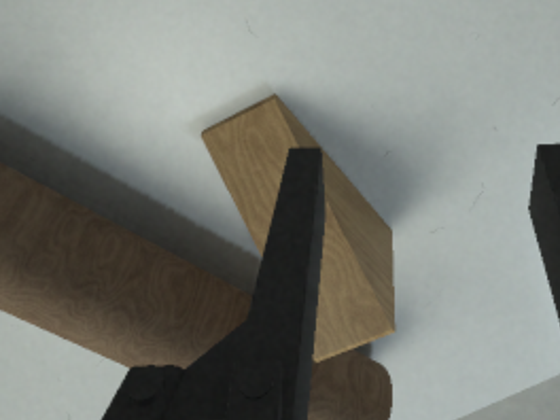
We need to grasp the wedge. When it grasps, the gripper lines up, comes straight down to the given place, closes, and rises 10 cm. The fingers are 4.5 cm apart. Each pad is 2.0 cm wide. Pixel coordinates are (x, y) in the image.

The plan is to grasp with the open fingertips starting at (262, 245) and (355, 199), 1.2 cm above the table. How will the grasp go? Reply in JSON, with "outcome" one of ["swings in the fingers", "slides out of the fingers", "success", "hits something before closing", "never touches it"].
{"outcome": "success"}
